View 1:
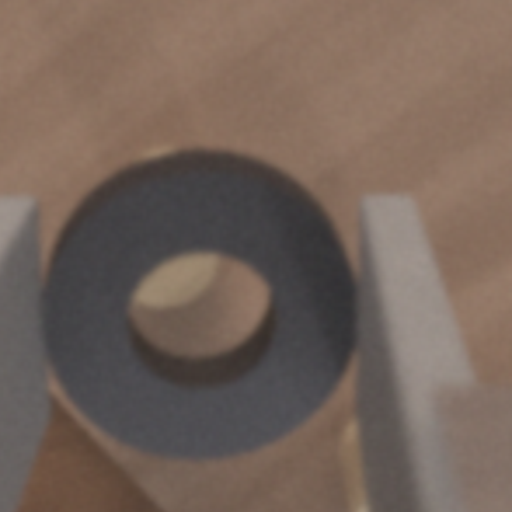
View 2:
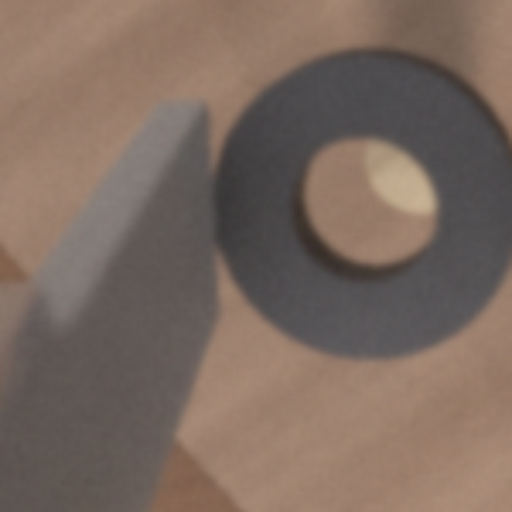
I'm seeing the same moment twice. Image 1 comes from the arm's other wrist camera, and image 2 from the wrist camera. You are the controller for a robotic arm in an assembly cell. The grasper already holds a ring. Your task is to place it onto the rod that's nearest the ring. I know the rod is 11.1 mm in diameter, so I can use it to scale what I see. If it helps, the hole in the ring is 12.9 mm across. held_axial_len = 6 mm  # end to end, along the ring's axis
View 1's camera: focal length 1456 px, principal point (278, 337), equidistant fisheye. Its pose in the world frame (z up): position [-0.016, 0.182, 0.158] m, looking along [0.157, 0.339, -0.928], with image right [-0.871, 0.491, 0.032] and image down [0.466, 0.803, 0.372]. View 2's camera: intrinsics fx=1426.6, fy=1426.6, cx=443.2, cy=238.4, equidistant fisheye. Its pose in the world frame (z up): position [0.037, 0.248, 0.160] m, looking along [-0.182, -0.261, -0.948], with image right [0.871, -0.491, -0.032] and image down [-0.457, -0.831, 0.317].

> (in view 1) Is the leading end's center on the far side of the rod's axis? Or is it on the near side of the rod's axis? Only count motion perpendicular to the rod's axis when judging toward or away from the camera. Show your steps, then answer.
View 1: leading end at (197, 292), rod at (161, 254)
View 2: leading end at (374, 196), rod at (421, 159)
Let g be the gap along the axis, d the offset away from view 1's camera, and s the offset to the right in view 1
s ≈ 3.7 mm
In view 1 it looks 3.0 mm out along the axis: 0.32 g + 0.95 d - 0.04 s = 3.0
In view 2 it looks 4.0 mm out along the axis: 0.27 g - 0.96 d + 0.06 s = 4.0
Solving: g = 11.7 mm, d = -0.6 mm
=> near side

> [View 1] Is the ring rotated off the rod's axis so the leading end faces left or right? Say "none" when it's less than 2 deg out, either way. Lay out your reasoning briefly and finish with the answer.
Leading end at (197, 292)
10 mm back along its center line: (205, 341)
If it were straight, that would be at (195, 334)
The difference has a component of 10.5 px right
At about 11.96 px/mm, that's 10.5 / 11.96 = 0.9 mm
Its tail end leans asin(0.9 / 10) = 5° that way, so its leading end points left
=> left

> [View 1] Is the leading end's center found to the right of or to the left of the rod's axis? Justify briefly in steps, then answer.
Leading end at (197, 292), rod at (161, 254)
Gap along the axis ≈ 11.8 mm
Pushed straight on, it lands at (200, 251)
Its miss has a component of 38.0 px right
Scale that way ≈ 10.25 px/mm
Offset = 38.0 / 10.25 = 3.7 mm
=> right
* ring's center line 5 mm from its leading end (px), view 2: (365, 208)
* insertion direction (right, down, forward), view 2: [0.03, -0.32, 0.95]
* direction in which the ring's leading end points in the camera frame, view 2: [0.11, -0.24, 0.96]
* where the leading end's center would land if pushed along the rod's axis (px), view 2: (383, 162)

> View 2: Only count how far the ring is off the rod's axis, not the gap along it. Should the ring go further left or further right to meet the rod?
right
